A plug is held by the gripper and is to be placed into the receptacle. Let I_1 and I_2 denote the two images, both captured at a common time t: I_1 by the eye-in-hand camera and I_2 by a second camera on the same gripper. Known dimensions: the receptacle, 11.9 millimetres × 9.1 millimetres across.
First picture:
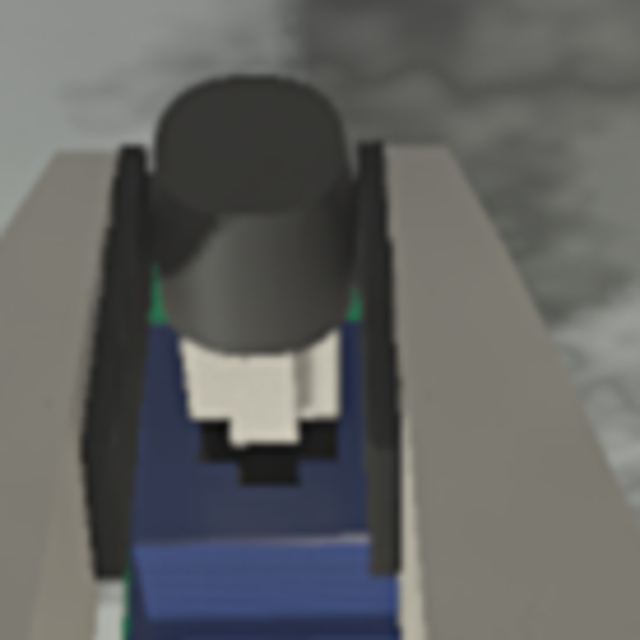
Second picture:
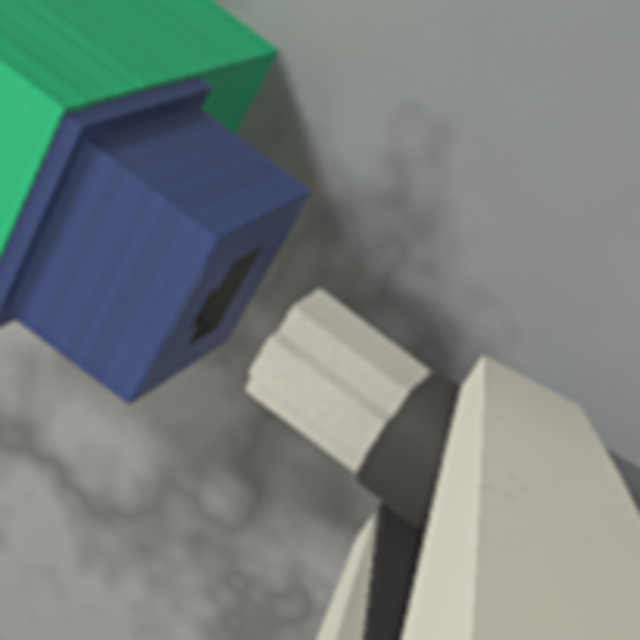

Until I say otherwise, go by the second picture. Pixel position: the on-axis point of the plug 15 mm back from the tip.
[394, 423]
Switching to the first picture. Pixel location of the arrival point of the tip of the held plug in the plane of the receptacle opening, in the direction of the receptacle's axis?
[267, 426]
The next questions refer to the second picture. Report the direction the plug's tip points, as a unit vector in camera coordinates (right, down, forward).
[-0.80, -0.60, 0.00]
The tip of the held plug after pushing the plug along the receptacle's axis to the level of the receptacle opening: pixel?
[224, 296]
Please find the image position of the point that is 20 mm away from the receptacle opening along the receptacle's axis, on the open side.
[375, 409]
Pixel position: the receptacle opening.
[224, 296]
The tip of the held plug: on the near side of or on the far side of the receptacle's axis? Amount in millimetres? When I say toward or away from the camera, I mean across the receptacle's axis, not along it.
0.1 mm to the near side
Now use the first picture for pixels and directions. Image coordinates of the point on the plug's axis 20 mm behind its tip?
[256, 248]
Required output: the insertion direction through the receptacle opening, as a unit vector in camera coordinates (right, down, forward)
[0.01, 0.58, 0.82]
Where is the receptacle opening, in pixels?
[268, 426]
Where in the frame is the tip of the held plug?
[264, 382]
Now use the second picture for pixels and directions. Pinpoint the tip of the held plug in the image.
[281, 338]
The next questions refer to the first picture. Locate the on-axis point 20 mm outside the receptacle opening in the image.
[260, 301]
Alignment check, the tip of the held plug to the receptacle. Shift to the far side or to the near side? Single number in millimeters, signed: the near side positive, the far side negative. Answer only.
0.0
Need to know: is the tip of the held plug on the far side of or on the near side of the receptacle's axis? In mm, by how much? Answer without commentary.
0.0 mm
